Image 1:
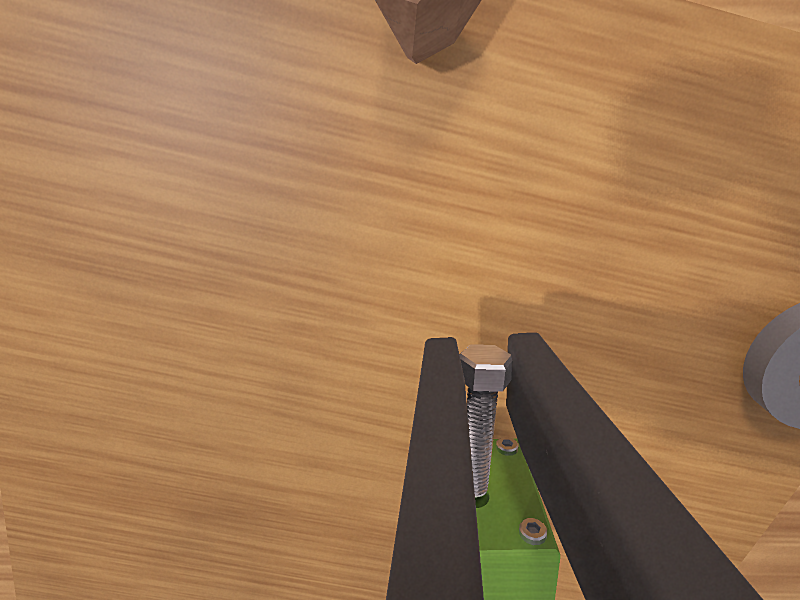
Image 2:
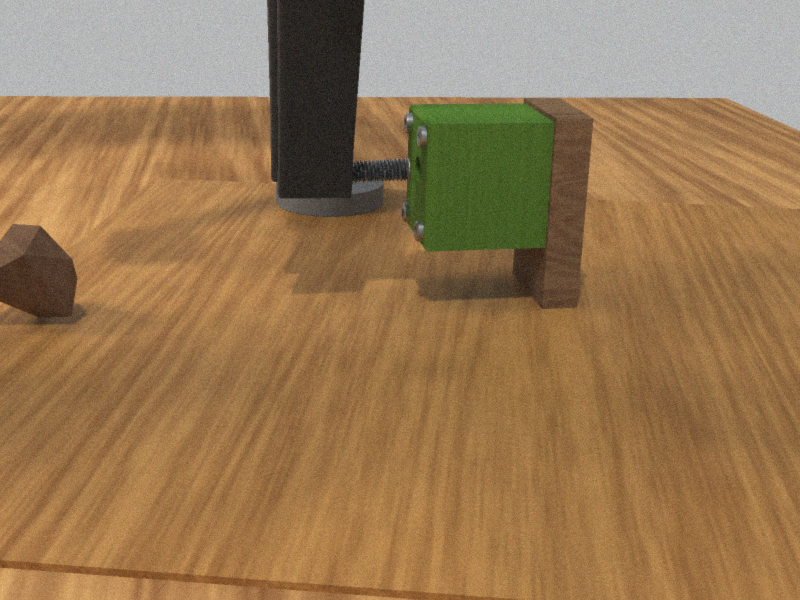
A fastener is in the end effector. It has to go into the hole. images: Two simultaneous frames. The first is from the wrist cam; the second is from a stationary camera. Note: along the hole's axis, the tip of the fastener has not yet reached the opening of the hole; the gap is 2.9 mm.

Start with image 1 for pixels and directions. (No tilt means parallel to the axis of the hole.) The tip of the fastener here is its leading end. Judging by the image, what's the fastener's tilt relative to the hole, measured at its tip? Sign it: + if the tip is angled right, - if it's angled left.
-3.2°

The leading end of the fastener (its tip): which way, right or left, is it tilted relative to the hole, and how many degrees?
Left, 3.2°

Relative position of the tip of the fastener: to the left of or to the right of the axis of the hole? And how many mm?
0.0 mm

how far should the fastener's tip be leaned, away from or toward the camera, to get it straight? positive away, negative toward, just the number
+3.1°

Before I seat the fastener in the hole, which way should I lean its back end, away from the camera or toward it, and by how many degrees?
Toward the camera, by 3.1 degrees.
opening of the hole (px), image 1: (473, 495)
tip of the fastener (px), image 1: (473, 487)
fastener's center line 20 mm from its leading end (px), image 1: (479, 427)
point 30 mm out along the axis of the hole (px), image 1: (475, 407)
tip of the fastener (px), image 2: (409, 169)
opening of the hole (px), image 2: (417, 169)
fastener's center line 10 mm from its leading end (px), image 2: (379, 170)
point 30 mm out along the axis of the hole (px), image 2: (329, 170)
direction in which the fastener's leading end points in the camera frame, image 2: [0.99, -0.06, 0.11]
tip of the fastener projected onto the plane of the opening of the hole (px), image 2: (417, 169)
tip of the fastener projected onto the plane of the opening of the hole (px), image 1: (473, 495)

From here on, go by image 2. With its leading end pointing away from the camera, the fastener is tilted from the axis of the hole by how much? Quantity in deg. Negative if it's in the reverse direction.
-4.2

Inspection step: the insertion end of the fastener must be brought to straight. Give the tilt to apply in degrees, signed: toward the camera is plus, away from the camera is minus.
-4.2°
